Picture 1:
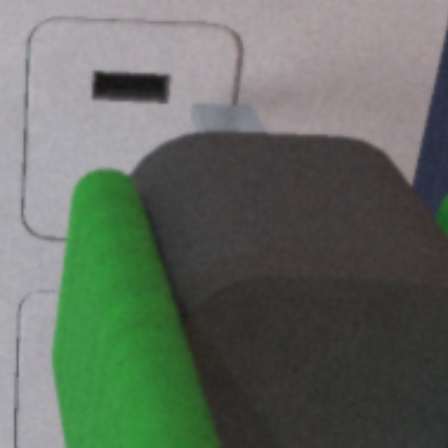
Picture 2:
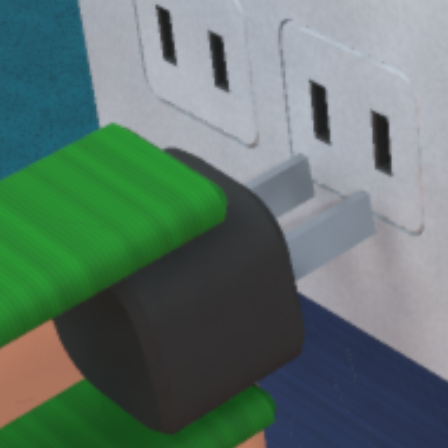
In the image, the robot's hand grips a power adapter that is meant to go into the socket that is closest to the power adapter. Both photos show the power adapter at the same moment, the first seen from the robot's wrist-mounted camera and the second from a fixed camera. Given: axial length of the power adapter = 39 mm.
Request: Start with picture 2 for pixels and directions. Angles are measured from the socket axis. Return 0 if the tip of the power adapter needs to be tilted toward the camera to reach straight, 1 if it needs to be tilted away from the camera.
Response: 1
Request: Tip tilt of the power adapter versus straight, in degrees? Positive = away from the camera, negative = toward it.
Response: -4°
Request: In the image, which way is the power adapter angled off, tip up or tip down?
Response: Tip up
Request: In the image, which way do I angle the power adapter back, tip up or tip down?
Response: Tip down
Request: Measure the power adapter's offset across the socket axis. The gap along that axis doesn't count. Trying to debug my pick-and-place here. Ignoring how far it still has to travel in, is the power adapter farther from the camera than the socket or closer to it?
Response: Farther
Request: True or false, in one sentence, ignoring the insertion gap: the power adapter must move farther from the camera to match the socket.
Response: False, it must not move farther from the camera.
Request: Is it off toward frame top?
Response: No
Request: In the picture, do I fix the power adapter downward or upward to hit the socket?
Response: Fix it upward in the picture.
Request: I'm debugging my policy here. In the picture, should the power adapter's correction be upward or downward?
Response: Upward
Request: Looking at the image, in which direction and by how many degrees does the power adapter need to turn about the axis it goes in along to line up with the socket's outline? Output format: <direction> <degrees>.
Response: counterclockwise 3
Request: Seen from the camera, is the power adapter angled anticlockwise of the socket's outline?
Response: No
